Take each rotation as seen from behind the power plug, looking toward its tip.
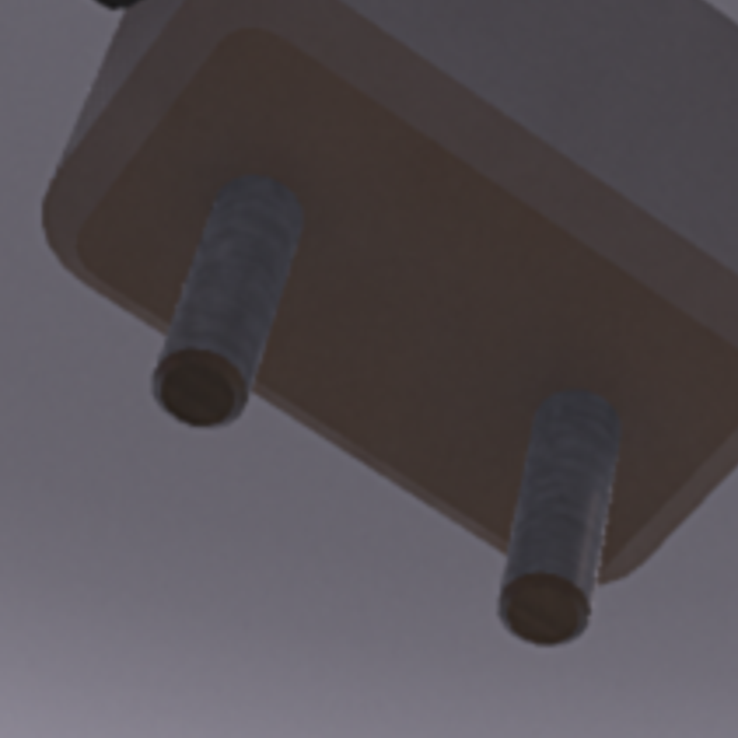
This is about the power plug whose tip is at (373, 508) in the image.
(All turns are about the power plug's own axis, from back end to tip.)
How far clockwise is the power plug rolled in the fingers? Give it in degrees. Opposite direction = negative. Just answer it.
2
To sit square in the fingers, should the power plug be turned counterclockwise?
yes
